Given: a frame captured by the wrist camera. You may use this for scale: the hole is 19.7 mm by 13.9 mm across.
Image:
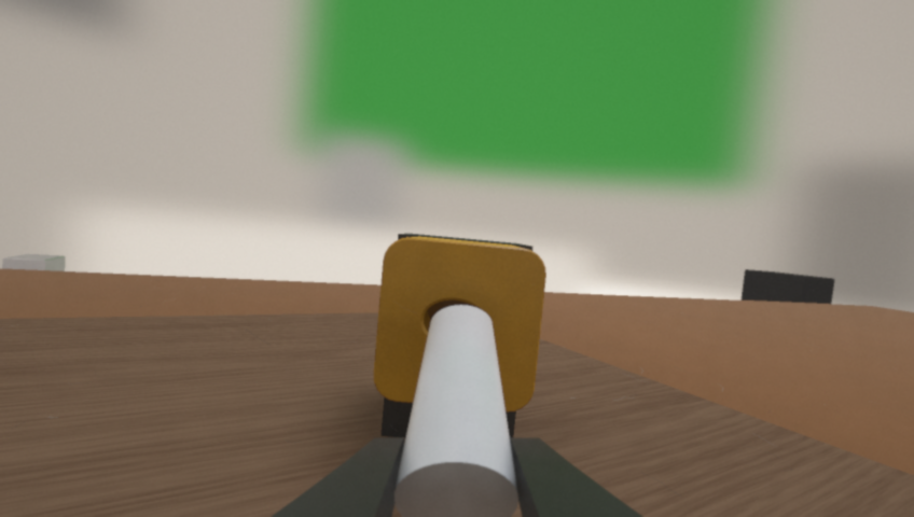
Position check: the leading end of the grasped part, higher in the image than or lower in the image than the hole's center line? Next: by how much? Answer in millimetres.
higher, 1 mm
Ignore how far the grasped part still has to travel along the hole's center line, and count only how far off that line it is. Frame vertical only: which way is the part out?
Toward the top
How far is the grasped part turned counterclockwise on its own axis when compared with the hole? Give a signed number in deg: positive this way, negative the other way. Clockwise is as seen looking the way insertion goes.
5
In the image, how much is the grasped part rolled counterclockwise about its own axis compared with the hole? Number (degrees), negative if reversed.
5
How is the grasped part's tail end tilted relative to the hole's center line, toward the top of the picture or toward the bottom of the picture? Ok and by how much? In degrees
down, 9 degrees
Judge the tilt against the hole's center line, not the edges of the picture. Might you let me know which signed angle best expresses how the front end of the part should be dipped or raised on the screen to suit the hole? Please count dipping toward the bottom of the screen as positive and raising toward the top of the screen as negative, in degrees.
+9°
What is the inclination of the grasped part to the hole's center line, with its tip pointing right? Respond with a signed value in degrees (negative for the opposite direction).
1
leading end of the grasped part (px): [461, 325]
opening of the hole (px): [453, 322]
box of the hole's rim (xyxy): [423, 300, 484, 343]
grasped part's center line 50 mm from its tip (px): [458, 420]
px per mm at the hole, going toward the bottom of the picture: 3.1
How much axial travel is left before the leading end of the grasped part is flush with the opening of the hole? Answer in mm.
Can't tell exactly from nearly end-on: roughly 1 to 16 mm. A look from the side would help.
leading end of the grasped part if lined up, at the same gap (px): [453, 328]
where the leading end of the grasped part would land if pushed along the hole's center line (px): [461, 318]
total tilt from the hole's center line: 9 degrees
